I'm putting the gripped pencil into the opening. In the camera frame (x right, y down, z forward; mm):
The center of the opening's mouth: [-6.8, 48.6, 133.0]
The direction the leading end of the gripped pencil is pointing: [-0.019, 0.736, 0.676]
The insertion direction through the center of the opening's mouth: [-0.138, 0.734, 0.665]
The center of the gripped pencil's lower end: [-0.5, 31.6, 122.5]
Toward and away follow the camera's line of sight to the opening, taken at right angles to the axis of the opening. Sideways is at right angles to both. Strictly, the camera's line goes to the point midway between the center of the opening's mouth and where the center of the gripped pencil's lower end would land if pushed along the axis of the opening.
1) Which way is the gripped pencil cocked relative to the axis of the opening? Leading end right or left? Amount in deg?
7° right
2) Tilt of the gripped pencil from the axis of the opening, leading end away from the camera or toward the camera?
Away
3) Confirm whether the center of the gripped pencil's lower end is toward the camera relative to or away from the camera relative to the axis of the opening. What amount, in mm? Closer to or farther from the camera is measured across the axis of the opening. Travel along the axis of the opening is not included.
4 mm away
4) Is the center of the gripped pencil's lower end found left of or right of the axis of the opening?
Right
